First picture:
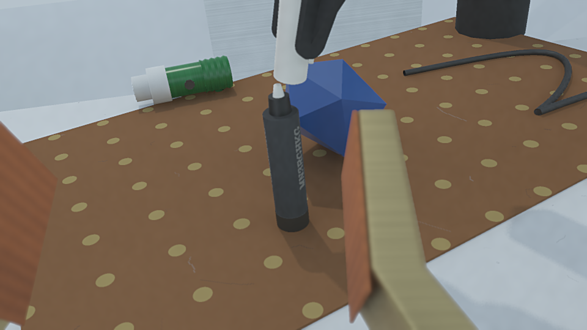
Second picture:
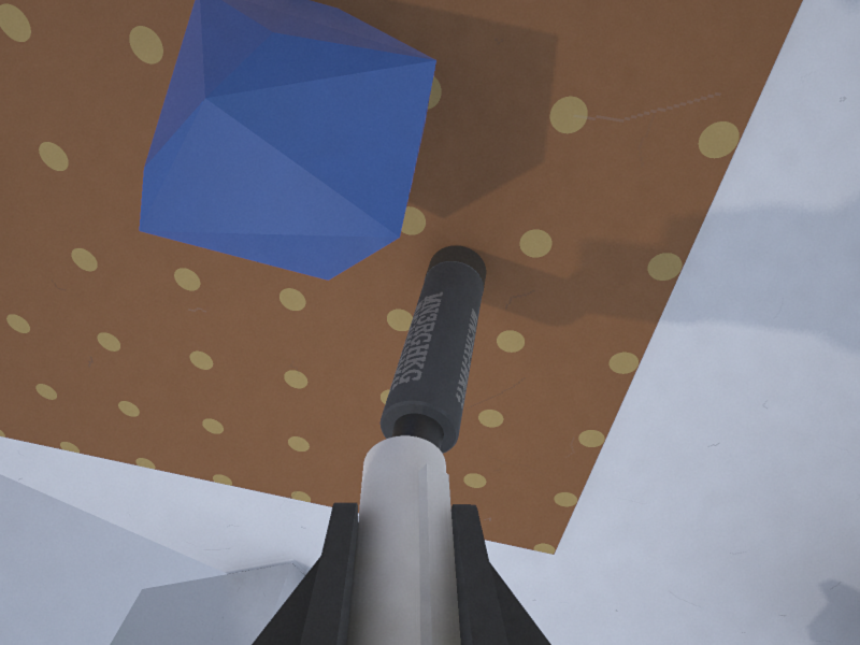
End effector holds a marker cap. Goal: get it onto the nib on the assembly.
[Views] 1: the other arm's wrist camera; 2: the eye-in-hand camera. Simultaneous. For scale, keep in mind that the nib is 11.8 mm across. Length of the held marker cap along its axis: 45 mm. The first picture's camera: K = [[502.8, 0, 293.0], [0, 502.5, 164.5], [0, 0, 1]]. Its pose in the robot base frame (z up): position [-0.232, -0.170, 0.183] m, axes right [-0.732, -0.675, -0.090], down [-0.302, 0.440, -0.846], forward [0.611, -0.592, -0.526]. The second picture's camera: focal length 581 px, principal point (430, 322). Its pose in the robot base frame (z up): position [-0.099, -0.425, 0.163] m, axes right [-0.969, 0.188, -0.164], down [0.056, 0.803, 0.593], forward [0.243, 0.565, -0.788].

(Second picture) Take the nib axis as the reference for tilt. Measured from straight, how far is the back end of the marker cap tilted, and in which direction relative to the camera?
7°, toward the camera
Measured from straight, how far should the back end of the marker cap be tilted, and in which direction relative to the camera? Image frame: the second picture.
7°, away from the camera
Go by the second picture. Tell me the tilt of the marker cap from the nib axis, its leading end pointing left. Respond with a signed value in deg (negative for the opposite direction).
10
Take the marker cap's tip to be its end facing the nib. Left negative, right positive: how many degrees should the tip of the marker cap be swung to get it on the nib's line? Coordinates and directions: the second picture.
10°
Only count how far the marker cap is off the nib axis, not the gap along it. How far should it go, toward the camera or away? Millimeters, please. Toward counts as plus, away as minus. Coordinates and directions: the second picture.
-8 mm
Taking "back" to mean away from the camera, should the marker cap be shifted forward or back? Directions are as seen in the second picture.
back
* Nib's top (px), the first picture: (277, 84)
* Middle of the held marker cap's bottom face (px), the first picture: (290, 76)
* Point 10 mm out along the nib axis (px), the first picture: (275, 65)
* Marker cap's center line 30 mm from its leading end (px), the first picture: (296, 18)
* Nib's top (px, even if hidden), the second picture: (406, 482)
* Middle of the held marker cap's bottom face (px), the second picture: (404, 465)
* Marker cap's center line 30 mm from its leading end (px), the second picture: (403, 604)
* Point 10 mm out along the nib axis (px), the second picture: (396, 523)
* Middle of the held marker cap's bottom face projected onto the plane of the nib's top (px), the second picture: (406, 458)
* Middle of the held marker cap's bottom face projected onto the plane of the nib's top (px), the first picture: (290, 80)
